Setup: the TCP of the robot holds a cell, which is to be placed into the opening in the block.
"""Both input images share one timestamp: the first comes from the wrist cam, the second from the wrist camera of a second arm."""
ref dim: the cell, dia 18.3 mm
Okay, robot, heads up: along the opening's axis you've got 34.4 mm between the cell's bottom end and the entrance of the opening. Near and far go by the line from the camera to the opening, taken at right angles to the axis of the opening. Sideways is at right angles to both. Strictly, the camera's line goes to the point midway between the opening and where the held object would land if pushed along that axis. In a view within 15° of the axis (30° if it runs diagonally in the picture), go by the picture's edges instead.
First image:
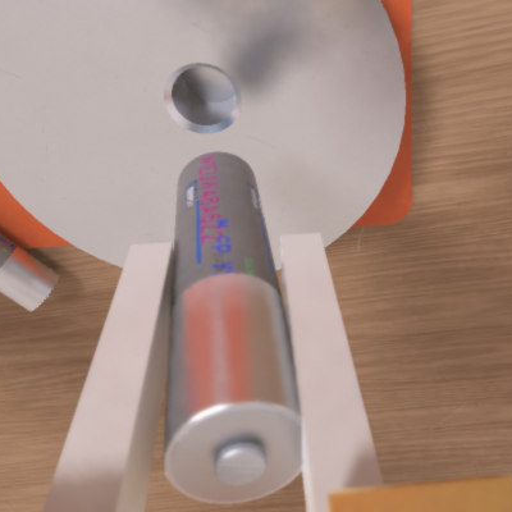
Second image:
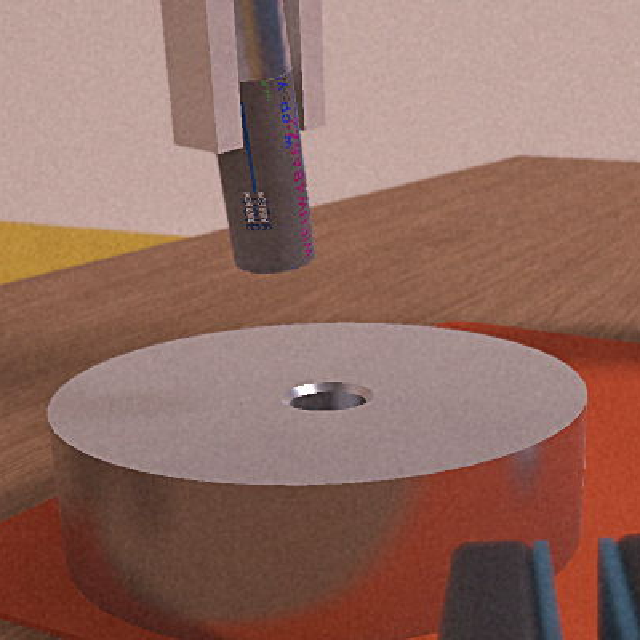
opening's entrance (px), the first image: [202, 99]
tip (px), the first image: [217, 186]
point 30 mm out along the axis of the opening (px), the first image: [179, 153]
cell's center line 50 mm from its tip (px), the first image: [231, 358]
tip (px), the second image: [275, 259]
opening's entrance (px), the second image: [327, 395]
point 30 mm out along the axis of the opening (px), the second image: [323, 274]
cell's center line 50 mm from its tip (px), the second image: [241, 33]
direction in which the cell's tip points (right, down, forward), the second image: [0.02, 0.87, 0.49]
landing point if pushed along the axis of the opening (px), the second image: [282, 401]
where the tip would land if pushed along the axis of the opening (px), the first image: [235, 119]
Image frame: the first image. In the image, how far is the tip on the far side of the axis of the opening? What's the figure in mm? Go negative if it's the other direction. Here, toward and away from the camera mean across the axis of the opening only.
2.5
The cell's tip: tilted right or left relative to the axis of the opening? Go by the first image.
left
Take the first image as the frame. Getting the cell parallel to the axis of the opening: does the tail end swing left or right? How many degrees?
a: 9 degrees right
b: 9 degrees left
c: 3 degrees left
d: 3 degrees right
b
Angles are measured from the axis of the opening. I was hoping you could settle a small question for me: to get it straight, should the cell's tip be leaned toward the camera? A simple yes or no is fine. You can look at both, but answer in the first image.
Yes
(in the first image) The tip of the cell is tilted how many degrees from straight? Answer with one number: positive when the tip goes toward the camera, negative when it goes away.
-8°
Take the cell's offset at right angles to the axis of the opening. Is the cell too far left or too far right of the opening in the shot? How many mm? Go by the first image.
Right, 10.8 mm
